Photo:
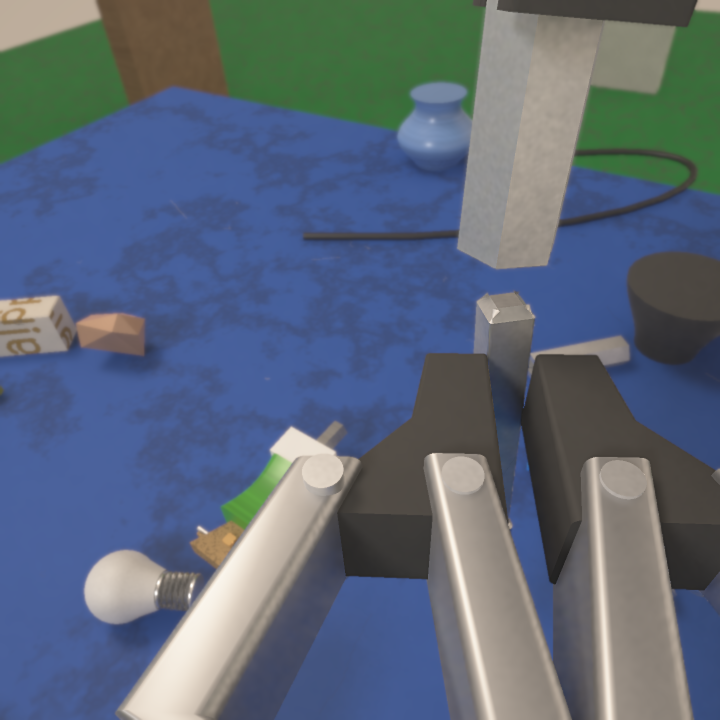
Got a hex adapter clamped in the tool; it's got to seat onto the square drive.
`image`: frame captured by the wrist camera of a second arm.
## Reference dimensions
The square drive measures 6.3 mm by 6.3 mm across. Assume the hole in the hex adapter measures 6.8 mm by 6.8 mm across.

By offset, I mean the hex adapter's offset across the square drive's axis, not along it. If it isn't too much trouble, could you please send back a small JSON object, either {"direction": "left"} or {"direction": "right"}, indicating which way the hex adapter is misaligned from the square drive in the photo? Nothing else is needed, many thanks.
{"direction": "left"}
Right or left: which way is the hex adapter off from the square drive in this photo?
It's off to the left.
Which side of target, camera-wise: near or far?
Far.
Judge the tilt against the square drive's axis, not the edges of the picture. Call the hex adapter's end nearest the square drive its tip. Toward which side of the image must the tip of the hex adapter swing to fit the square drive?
Right
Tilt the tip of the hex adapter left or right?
Right
